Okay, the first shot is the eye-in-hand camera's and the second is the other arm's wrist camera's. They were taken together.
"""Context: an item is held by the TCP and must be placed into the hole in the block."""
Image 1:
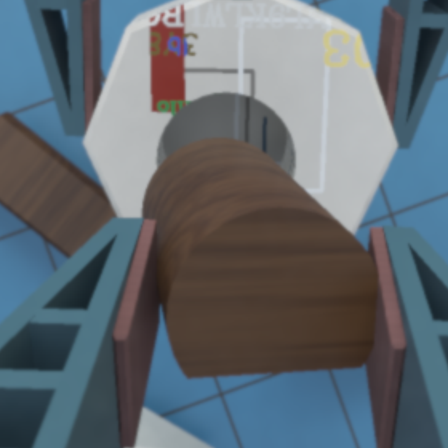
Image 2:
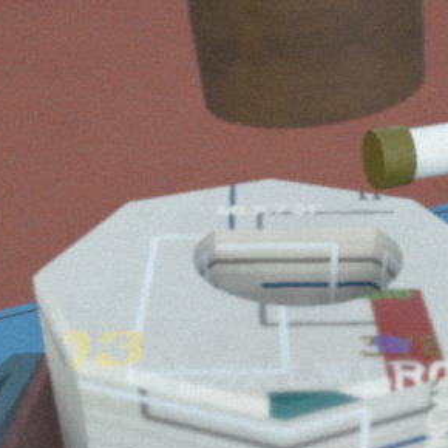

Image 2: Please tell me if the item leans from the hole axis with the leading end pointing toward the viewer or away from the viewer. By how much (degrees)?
Away, 3.2 degrees
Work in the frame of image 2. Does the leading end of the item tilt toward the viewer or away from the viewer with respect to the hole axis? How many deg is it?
Away, 3.2 degrees
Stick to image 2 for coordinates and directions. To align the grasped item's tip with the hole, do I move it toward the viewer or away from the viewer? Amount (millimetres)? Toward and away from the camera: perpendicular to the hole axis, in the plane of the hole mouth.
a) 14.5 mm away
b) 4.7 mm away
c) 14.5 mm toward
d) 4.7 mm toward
d
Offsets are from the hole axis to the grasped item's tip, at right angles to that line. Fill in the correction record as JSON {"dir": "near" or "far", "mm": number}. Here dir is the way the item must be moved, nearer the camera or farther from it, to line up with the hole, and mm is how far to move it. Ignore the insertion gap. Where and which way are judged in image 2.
{"dir": "near", "mm": 4.7}
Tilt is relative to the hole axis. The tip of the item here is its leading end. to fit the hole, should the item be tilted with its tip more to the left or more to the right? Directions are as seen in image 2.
left
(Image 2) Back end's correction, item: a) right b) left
a
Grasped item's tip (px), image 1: (218, 213)
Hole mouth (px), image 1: (226, 162)
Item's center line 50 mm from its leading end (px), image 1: (268, 301)
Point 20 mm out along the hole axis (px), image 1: (228, 186)
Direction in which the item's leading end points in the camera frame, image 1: [-0.19, -0.28, 0.94]
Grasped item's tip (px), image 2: (313, 84)
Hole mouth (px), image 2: (298, 254)
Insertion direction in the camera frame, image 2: [0.00, 0.82, 0.58]
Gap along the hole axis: 21.8 mm
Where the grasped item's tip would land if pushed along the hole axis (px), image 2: (309, 239)
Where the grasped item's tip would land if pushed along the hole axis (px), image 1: (217, 184)
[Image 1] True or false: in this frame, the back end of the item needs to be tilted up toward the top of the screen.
False
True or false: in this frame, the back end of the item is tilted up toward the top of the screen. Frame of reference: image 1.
True
